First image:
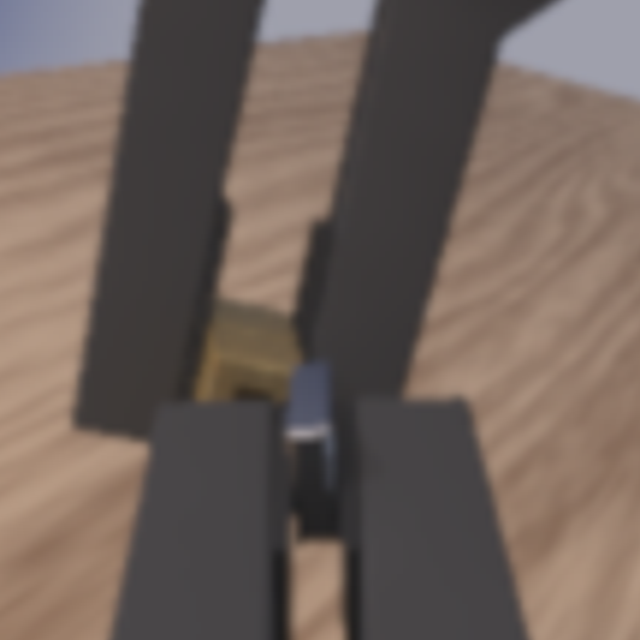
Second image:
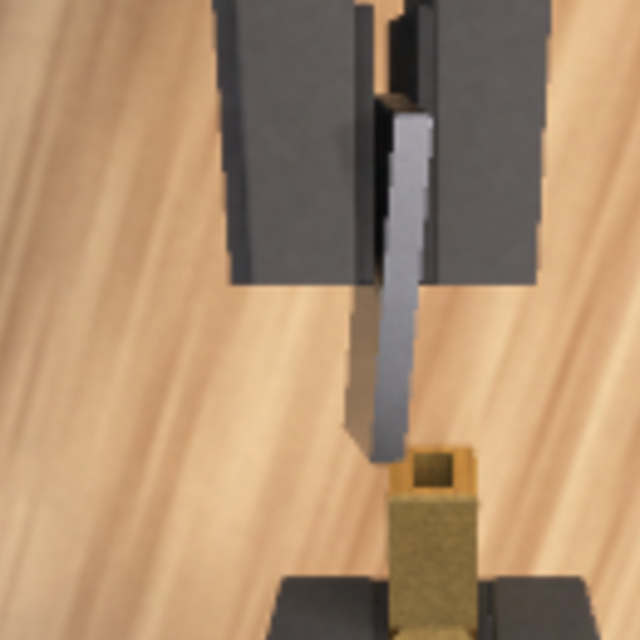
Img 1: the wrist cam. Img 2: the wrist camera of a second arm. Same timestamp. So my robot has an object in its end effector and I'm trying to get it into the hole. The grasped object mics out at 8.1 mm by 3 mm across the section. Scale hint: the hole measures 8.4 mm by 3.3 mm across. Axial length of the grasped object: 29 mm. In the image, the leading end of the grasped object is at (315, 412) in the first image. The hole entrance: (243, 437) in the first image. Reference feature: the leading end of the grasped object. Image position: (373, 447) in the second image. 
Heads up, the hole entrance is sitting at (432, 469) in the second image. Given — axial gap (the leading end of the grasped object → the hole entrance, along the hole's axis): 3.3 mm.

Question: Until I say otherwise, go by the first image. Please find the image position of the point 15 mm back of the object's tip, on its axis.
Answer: (314, 449)
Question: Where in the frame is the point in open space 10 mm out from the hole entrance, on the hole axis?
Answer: (248, 467)
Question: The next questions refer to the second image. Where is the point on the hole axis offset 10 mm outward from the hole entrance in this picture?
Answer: (432, 356)
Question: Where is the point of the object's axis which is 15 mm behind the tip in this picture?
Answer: (386, 272)
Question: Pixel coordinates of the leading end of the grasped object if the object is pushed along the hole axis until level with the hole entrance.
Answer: (373, 485)
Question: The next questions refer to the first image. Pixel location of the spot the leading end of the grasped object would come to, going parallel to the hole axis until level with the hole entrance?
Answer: (313, 403)
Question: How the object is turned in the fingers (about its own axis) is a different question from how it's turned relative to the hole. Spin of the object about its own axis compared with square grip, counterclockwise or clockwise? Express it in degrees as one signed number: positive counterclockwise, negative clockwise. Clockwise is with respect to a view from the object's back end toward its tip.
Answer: 4
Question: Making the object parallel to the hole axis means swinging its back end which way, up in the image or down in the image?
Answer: down
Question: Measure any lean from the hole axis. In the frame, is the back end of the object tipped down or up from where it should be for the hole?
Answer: up
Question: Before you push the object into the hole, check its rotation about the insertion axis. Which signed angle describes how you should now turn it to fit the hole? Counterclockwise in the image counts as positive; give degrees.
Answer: -18°
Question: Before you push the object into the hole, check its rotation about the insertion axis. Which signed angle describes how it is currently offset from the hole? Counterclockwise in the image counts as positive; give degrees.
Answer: +18°
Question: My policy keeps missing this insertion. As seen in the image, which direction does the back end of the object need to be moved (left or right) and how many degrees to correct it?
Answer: Right, 4 degrees
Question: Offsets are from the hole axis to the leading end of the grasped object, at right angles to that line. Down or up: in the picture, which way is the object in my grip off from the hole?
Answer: up
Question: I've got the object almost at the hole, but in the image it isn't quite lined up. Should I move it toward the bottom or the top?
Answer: bottom
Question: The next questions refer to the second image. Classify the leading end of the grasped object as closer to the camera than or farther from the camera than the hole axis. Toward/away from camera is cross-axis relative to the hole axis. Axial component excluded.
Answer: closer
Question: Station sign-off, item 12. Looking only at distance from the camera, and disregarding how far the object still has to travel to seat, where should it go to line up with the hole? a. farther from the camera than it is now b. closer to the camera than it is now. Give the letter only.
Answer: a
